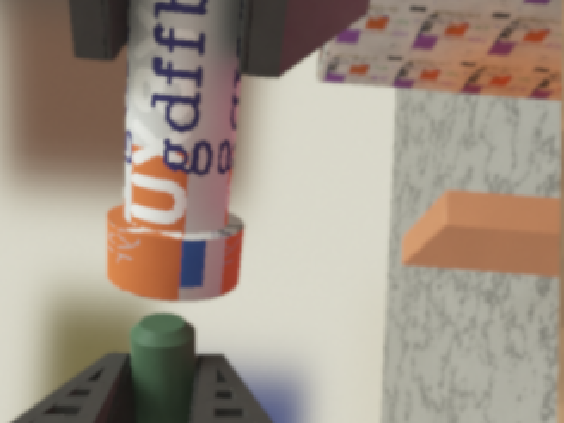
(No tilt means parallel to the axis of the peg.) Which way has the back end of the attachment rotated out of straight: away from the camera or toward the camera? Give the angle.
Away from the camera, 1.5°
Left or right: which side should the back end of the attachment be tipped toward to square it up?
Left
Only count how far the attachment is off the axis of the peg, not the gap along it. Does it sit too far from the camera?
No.
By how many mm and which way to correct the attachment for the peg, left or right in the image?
1.9 mm left
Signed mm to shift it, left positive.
1.9 mm
